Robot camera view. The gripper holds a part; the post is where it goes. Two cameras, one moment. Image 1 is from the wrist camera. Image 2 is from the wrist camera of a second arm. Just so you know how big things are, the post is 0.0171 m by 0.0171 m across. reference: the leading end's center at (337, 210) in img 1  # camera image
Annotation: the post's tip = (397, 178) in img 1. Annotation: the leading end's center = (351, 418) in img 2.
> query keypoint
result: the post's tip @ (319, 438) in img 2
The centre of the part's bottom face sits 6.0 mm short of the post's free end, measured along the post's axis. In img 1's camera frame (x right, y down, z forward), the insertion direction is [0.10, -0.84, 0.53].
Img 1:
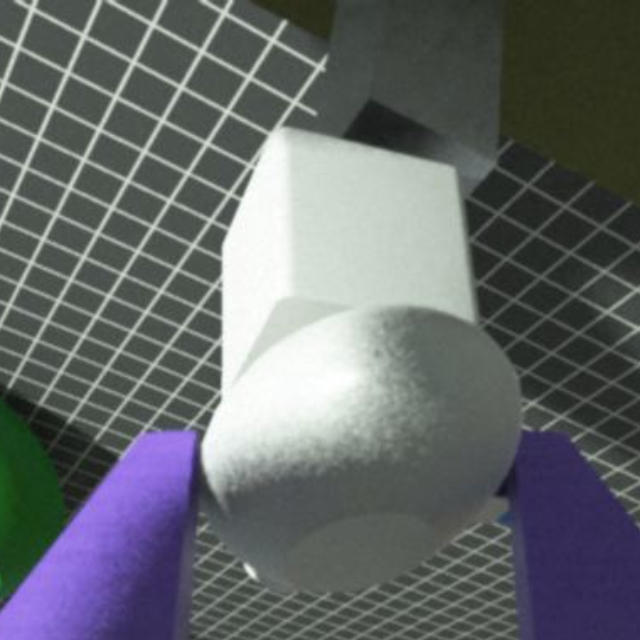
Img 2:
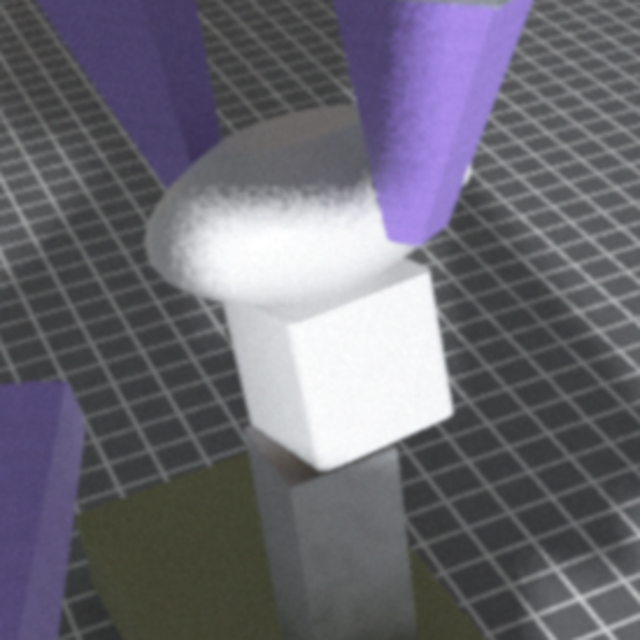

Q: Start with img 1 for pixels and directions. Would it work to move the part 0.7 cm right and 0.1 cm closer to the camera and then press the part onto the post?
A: Not yet. Tilt the part's rear end 9.2 degrees left and 4.0 degrees closer to the camera, pivoting on its leading end. Twist it 6.8 degrees clockwise, as seen from its rear end. Then make that move, and guide it straight on.

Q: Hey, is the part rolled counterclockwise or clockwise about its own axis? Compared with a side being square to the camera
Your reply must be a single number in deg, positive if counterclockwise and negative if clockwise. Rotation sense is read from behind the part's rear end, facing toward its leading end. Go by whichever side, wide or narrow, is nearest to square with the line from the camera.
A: -22.8

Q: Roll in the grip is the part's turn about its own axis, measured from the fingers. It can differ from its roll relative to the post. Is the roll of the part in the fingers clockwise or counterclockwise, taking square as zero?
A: Clockwise
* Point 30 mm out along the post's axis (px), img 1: (374, 379)
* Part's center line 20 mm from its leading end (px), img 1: (346, 354)
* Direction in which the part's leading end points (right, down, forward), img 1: [-0.05, -0.89, 0.46]
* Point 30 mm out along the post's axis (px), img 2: (294, 264)
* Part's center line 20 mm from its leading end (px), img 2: (325, 292)
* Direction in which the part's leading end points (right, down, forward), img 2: [0.14, 0.88, 0.46]
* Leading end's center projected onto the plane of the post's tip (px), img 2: (355, 450)
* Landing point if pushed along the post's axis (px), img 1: (342, 175)
